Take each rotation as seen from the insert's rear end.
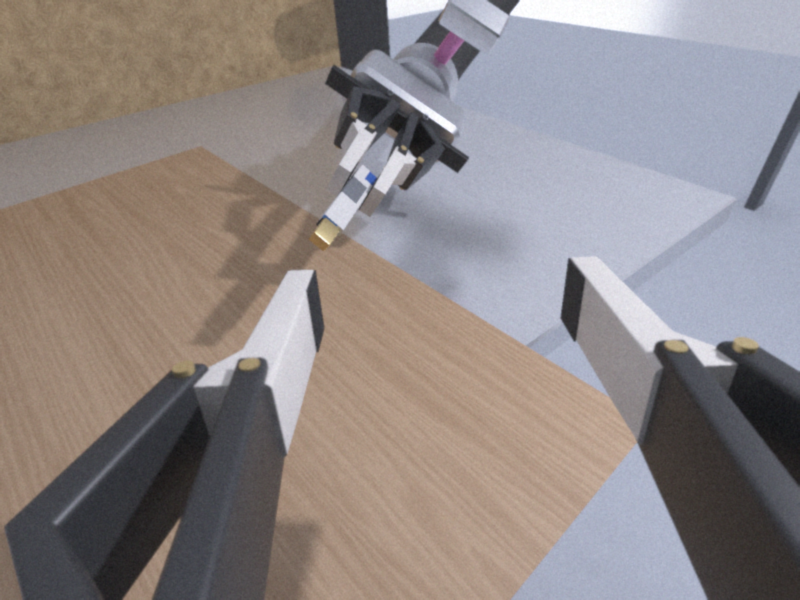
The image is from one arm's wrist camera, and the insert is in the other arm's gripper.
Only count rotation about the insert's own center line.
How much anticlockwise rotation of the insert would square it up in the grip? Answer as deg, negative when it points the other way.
-10
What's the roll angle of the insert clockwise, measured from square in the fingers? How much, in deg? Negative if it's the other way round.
-10
